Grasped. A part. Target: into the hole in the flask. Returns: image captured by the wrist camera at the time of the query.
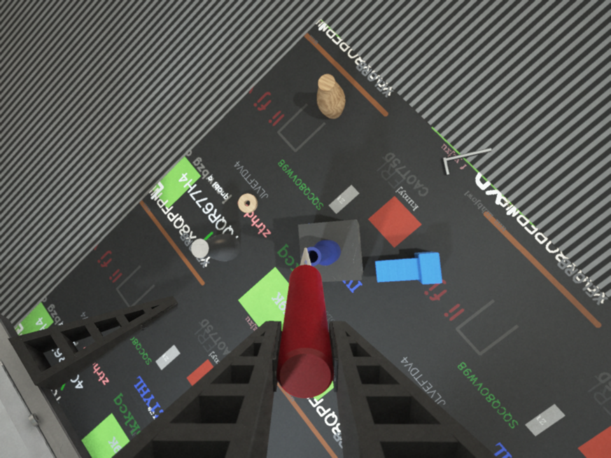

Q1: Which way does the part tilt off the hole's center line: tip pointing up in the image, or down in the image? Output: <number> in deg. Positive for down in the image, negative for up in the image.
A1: -14.7
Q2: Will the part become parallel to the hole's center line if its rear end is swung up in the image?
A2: Yes
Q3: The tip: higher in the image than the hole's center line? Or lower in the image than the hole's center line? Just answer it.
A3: Higher
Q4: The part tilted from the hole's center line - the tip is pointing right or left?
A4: Left
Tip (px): (305, 249)
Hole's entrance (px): (311, 256)
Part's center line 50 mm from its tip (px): (305, 278)
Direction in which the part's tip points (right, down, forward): [0.00, -0.22, 0.98]
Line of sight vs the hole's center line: 10.9 degrees
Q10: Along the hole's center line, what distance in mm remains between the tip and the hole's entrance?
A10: Can't tell exactly when looking along the axis: probably 10 to 32 mm. A look from the side would help.
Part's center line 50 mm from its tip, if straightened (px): (284, 251)
